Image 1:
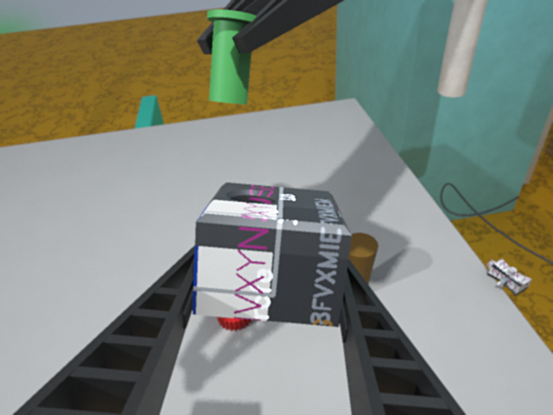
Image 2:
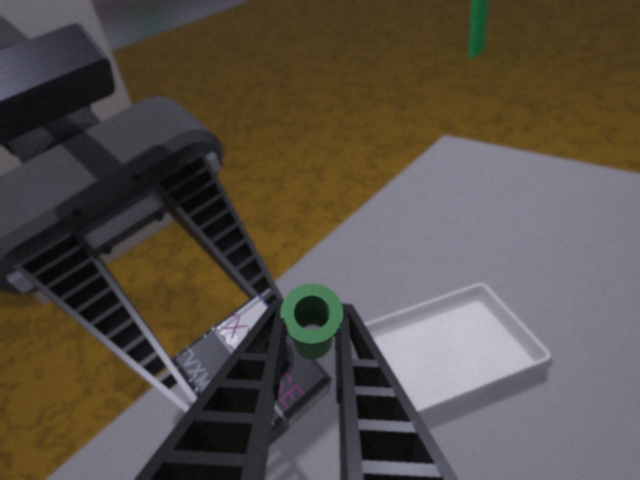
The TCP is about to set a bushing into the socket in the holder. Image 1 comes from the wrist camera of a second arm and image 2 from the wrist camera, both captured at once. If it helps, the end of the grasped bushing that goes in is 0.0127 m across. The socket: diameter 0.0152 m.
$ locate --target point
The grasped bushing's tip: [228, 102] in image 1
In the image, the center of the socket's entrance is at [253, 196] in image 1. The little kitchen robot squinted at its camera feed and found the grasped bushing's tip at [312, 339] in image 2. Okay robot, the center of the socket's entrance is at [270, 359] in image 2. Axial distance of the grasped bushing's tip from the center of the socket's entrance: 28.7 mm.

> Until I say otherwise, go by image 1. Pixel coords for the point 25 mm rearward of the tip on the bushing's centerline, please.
[234, 21]
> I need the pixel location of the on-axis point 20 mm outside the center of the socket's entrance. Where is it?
[257, 134]
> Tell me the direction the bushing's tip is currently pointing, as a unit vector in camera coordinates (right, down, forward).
[-0.11, 0.96, 0.26]
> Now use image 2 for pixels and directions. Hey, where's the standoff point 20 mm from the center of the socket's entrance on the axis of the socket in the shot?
[266, 344]
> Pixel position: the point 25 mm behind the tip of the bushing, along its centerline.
[311, 314]
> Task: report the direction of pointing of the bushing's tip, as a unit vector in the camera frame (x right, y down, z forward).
[0.00, 0.47, 0.88]
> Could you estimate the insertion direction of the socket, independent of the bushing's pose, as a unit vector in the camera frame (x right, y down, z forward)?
[-0.02, 0.48, 0.88]
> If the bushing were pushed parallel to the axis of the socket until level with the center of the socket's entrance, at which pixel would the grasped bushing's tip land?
[311, 362]
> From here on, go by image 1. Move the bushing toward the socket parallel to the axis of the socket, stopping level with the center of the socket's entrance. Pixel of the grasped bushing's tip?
[223, 186]
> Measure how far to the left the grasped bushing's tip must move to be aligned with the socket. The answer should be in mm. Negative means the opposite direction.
-10.2
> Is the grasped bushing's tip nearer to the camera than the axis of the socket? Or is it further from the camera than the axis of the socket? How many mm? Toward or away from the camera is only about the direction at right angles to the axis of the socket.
further, 12.0 mm
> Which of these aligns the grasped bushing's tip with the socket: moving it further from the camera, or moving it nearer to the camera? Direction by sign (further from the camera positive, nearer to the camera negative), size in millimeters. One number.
-12.0
